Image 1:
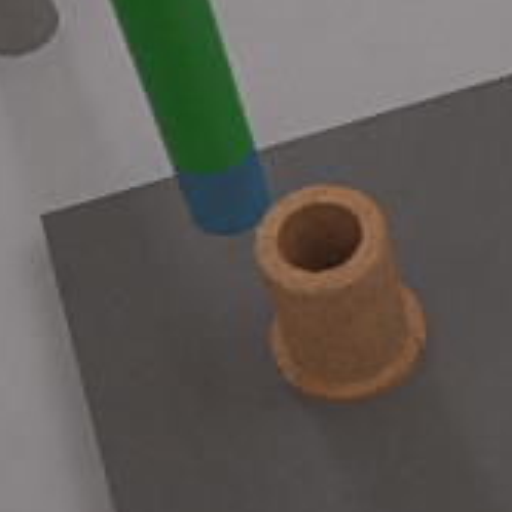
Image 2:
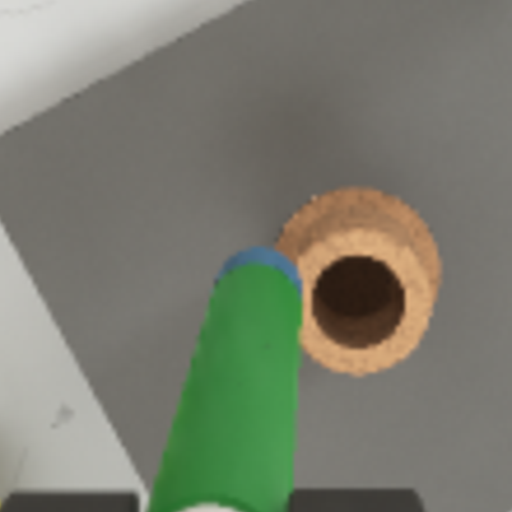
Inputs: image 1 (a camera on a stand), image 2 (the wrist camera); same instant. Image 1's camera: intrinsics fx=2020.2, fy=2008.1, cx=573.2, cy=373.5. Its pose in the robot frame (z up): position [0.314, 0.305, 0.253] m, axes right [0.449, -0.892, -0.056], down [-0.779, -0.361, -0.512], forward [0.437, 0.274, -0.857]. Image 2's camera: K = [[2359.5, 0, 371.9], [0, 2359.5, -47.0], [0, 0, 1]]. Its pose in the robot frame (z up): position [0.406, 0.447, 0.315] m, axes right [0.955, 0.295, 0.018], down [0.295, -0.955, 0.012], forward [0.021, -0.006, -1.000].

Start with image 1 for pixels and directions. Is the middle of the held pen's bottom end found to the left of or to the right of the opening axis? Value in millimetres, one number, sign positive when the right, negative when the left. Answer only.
-8.8
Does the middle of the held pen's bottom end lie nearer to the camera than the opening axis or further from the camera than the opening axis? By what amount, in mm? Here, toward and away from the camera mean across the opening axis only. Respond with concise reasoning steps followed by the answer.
Leading end at [231, 208], opening at [319, 236]
Gap along the axis ≈ 19.8 mm
Pushed straight in, it lands at [264, 303]
Its miss has a component of 48.0 px nearer to the camera
Scale that way ≈ 6.67 px/mm
Offset = 48.0 / 6.67 = 7.2 mm
Answer: nearer, 7.2 mm
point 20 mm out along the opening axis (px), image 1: [291, 137]
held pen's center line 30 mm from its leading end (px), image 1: [171, 33]
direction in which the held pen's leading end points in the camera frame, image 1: [0.05, 0.51, 0.86]
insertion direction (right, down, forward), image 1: [0.06, 0.51, 0.86]
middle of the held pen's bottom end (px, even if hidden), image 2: [259, 290]
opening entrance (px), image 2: [358, 301]
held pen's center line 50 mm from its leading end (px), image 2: [242, 385]
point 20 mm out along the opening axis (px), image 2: [360, 332]
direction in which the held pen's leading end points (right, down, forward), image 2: [-0.02, -0.01, 1.00]
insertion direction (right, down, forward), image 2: [-0.02, -0.01, 1.00]
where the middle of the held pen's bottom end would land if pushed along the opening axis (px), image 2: [264, 262]
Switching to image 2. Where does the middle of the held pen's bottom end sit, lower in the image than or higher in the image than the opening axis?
higher
